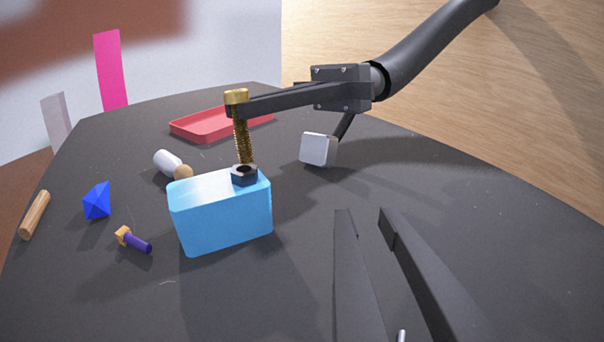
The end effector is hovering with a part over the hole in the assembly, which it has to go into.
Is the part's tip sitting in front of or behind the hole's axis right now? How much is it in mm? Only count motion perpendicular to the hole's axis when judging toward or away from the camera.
1.6 mm behind

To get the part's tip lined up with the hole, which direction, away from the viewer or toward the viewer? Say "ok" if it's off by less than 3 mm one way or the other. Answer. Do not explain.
ok

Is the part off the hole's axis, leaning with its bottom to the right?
Yes

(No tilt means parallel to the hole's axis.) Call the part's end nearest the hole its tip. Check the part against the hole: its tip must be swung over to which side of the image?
Left

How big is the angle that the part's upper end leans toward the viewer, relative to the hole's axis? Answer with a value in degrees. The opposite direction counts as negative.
-6.4

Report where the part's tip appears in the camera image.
[247, 162]

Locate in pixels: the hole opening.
[243, 168]

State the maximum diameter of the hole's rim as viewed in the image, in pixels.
16

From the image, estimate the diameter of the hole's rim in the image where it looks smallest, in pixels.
8

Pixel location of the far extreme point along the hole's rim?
[243, 165]

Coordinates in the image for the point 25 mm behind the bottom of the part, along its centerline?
[241, 131]

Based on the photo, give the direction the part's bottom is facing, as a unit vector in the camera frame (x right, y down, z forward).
[0.09, 0.91, 0.41]

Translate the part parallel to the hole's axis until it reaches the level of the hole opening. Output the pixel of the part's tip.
[247, 167]

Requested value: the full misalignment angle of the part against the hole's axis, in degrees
7.8
